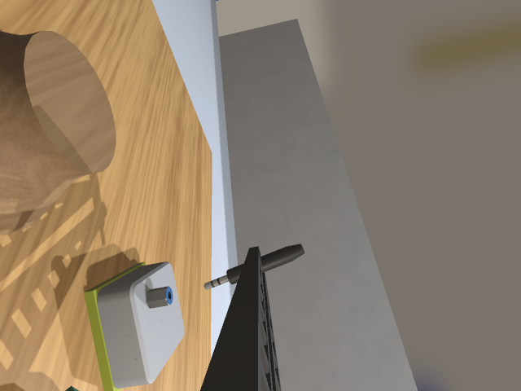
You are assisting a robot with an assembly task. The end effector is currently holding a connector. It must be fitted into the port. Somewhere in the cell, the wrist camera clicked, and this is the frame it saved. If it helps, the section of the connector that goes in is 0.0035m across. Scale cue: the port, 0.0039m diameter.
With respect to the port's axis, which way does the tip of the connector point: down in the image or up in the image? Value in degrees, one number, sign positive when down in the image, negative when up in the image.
11
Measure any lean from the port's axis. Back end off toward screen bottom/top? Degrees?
Toward screen top, 11°
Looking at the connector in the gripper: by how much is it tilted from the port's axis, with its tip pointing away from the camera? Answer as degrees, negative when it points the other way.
8
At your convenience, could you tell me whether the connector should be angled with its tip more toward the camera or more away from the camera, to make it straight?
Toward
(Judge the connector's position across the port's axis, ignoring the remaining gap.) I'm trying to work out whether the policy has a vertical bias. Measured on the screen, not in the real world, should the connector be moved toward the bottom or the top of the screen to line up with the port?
Bottom
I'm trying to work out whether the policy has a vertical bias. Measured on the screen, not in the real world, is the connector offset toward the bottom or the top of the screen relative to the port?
Top
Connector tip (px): (205, 286)
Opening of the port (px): (169, 295)
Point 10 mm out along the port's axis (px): (188, 292)
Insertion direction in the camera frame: [-0.98, 0.19, 0.08]
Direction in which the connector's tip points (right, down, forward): [-0.91, 0.39, 0.17]
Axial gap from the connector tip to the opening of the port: 19.6 mm
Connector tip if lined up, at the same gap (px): (206, 289)
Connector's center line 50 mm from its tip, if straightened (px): (303, 269)
